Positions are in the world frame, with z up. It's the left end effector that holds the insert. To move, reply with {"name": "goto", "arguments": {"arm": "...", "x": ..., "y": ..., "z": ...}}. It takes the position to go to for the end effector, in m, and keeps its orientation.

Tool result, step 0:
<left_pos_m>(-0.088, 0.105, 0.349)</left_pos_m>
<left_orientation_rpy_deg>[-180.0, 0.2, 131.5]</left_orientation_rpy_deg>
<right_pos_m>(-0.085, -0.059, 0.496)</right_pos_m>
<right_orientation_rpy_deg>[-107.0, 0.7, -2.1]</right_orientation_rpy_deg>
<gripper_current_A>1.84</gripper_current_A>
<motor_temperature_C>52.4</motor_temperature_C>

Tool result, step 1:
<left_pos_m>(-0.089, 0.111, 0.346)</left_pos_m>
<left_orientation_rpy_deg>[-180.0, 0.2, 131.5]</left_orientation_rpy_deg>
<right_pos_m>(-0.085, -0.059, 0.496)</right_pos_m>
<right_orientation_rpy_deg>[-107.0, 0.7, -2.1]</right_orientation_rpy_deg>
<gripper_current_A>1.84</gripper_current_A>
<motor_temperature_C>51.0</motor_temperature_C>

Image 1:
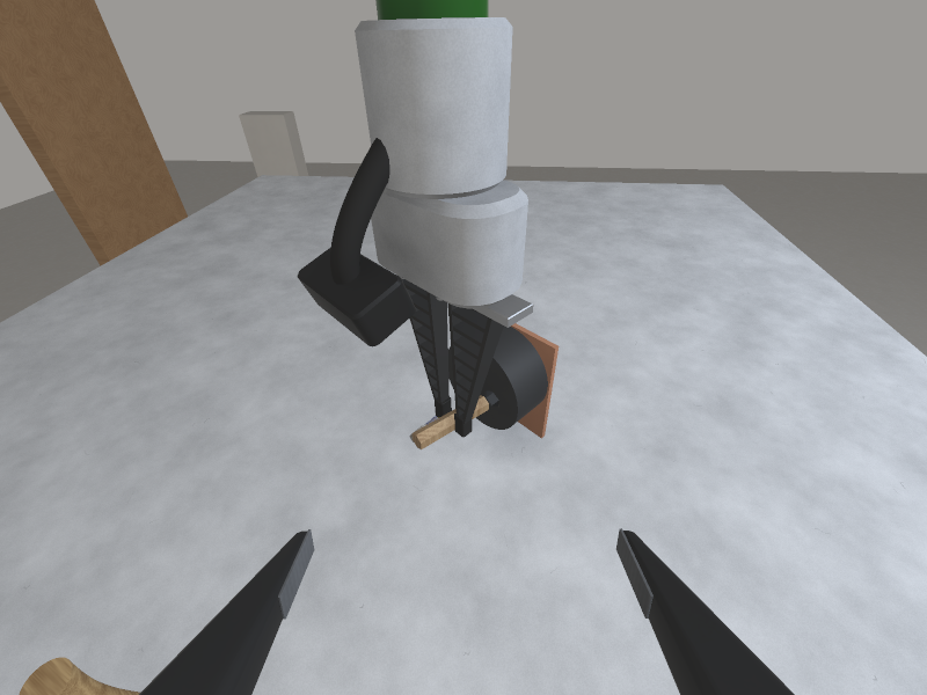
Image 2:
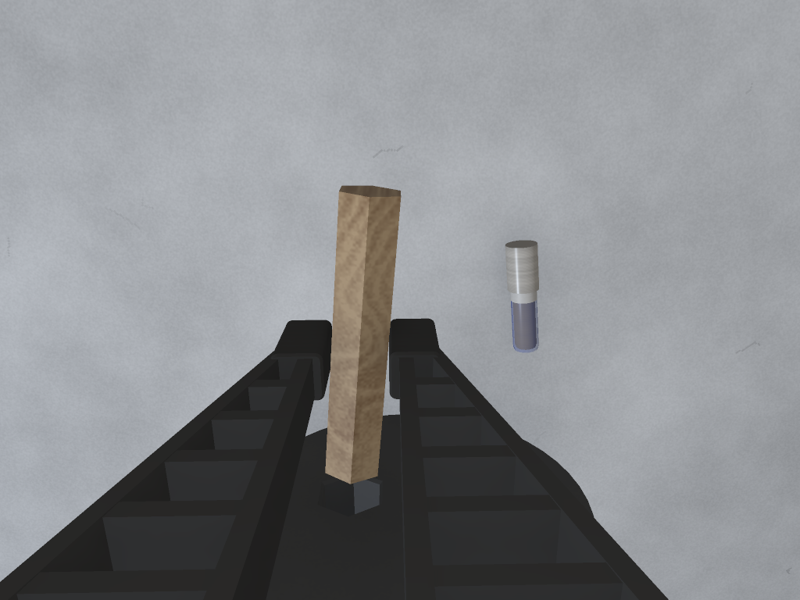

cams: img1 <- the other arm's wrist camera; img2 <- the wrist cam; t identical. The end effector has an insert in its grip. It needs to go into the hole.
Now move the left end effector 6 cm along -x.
{"name": "goto", "arguments": {"arm": "left", "x": -0.149, "y": 0.111, "z": 0.346}}
